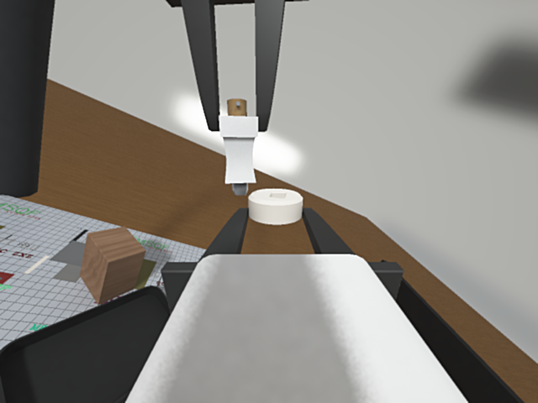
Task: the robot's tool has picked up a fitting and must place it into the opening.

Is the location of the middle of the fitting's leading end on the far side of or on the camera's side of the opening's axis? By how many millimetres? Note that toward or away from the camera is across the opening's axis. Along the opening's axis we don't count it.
Can't tell exactly from this view: somewhere between 3 mm to the camera's side and 9 mm to the far side. A closer look or another angle would help.
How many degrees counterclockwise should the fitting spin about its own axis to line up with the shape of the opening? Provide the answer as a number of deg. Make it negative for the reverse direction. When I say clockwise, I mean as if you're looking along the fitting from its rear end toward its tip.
-23
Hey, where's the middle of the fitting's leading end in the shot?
(240, 193)
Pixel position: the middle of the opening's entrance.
(277, 194)
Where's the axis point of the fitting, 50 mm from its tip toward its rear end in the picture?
(237, 122)
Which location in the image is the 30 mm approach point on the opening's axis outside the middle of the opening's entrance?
(279, 153)
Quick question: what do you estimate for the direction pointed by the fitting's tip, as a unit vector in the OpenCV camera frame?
[-0.01, 0.96, 0.29]
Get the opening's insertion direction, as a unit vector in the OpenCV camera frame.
[-0.01, 0.96, 0.29]
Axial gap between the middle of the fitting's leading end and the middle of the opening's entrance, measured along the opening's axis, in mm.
0 mm
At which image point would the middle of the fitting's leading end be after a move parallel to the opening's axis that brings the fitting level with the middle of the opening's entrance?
(240, 193)
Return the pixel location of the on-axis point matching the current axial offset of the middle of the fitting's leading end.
(277, 194)
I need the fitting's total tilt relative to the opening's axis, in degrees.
0 degrees
